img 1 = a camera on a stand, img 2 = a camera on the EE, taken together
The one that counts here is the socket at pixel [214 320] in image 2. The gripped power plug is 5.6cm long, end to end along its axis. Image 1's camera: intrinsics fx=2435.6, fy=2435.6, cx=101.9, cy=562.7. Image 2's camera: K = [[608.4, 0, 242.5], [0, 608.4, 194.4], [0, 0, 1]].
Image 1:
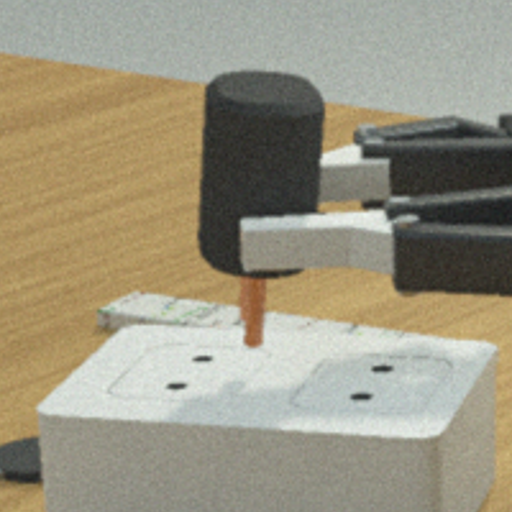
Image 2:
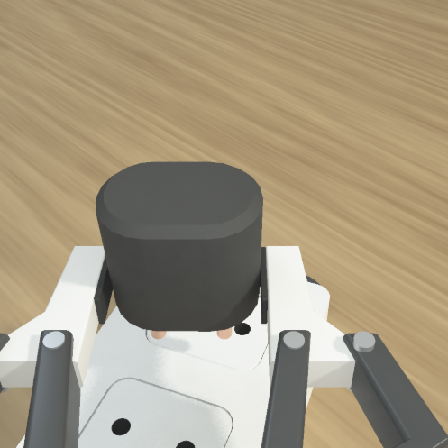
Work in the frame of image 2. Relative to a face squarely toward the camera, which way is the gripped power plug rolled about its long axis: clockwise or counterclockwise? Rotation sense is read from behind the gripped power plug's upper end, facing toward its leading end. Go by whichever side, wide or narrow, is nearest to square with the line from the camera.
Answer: clockwise
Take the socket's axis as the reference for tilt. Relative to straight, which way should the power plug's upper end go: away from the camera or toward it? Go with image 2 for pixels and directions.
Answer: Its upper end should go away from the camera.
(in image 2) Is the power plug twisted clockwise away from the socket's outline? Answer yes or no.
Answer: No
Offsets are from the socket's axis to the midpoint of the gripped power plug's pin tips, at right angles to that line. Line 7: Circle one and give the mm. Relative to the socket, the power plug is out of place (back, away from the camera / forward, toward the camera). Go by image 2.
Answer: Forward, toward the camera, 13.5 mm
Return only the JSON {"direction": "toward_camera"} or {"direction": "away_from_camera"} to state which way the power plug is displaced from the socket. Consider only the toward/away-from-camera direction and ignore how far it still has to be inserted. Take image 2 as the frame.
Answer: {"direction": "toward_camera"}
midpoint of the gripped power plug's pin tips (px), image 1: (250, 332)
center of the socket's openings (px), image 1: (189, 372)
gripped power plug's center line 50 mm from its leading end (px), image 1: (263, 113)
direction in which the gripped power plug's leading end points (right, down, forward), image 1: [-0.03, 0.92, 0.39]
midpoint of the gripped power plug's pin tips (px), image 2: (191, 333)
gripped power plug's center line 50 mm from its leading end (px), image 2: (180, 210)
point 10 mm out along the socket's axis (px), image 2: (213, 299)
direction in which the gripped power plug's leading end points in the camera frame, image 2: [-0.01, 0.73, 0.68]
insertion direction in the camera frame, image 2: [0.00, 0.80, 0.61]
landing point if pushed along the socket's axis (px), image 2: (193, 357)
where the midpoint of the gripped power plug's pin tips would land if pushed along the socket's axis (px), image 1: (252, 376)
